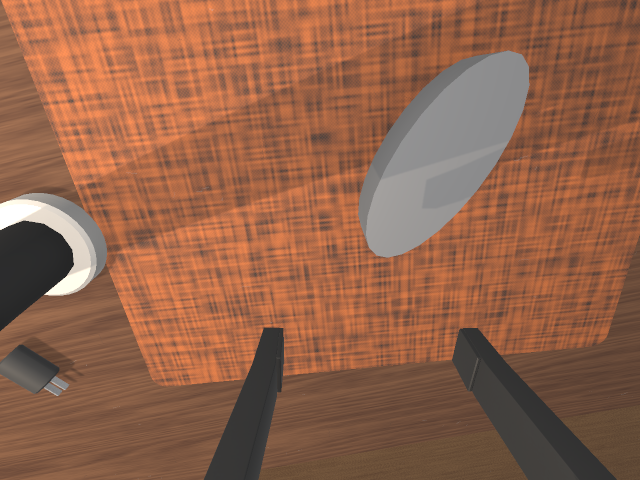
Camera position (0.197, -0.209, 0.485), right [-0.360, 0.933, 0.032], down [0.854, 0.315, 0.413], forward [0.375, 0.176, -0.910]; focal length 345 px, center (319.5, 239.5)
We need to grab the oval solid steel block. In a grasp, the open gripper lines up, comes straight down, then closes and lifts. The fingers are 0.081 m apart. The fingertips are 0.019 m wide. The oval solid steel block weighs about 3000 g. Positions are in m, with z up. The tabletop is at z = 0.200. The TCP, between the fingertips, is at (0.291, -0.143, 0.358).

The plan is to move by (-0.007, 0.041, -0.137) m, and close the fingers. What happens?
It slips out of the fingers as they lift.

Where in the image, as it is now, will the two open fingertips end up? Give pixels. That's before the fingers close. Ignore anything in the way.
(343, 238) and (438, 239)

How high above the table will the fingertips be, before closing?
0.022 m
